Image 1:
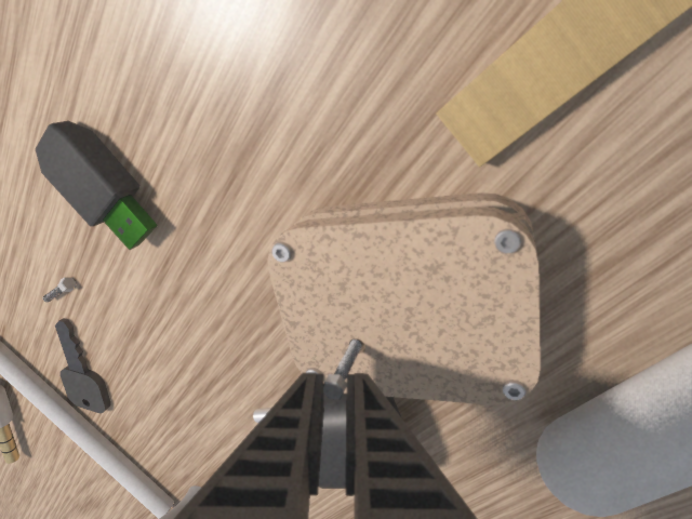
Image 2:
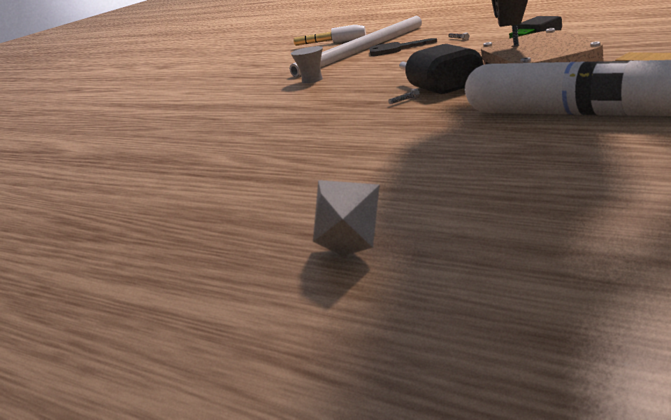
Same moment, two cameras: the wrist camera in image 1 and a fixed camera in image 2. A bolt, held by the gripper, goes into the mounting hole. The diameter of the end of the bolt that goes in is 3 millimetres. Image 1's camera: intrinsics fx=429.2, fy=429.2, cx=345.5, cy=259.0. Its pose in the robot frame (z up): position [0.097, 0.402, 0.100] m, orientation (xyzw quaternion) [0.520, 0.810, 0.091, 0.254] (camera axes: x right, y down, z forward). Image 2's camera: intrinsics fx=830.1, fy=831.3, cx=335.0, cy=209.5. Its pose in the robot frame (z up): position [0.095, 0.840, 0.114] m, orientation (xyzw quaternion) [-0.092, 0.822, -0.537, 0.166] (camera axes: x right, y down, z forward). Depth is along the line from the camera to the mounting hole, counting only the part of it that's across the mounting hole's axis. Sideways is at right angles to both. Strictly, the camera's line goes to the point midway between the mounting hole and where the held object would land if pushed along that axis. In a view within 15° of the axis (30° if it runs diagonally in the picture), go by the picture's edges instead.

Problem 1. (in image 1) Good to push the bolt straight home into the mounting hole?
Yes. It's lined up and straight, so guide it straight in.
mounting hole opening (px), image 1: (357, 346)
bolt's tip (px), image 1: (356, 344)
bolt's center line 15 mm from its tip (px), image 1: (336, 384)
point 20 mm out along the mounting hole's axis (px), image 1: (329, 401)
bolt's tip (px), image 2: (516, 45)
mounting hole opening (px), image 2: (515, 45)
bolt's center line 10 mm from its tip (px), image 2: (514, 26)
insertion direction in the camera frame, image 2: [0.17, 0.91, 0.37]
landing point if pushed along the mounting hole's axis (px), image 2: (516, 45)
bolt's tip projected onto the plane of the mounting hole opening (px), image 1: (356, 344)
